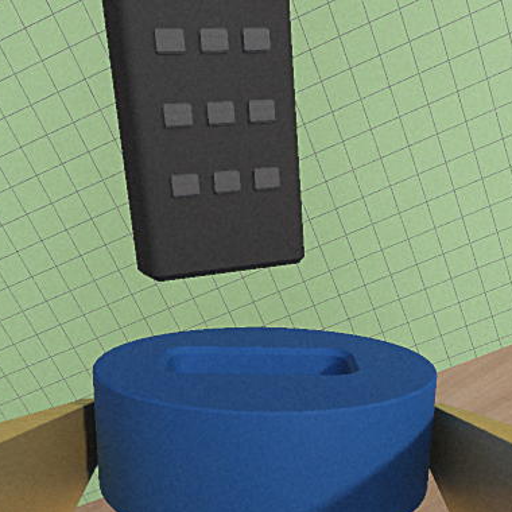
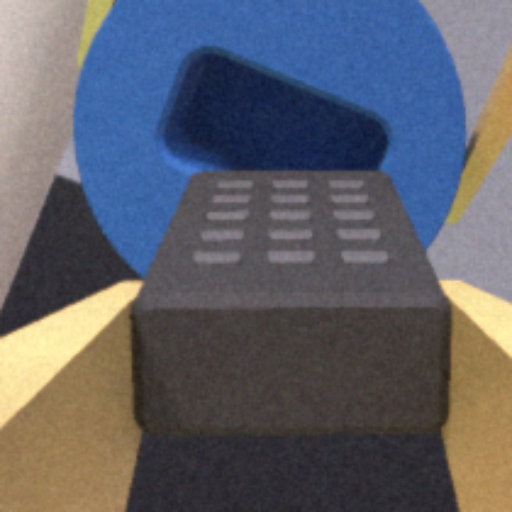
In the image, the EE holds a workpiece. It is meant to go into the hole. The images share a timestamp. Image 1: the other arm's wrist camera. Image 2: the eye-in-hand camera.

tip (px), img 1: (221, 268)
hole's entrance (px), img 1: (258, 359)
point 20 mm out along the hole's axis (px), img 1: (259, 258)
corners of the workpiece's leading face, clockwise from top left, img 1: (143, 274), (276, 257), (300, 263), (158, 282)
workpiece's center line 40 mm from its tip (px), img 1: (201, 53)
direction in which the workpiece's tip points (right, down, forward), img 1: [0.07, 0.95, 0.31]
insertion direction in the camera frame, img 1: [-0.02, 0.96, 0.29]
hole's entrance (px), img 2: (274, 141)
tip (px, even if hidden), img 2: (290, 216)
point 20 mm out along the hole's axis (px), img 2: (261, 156)
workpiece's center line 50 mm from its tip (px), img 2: (291, 293)
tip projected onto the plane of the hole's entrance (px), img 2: (299, 198)
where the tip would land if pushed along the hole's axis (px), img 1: (222, 350)
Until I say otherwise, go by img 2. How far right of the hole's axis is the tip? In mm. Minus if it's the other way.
4
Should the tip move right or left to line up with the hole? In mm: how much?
left, 4 mm
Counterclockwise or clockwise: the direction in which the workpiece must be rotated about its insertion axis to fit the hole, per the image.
clockwise
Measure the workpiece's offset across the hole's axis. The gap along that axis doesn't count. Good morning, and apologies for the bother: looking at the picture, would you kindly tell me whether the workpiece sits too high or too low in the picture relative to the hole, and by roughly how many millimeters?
Too low, by 10 mm
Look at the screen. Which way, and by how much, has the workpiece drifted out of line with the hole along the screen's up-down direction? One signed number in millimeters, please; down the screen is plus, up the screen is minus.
+10 mm
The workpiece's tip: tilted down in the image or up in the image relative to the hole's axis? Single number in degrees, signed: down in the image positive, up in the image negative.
-1
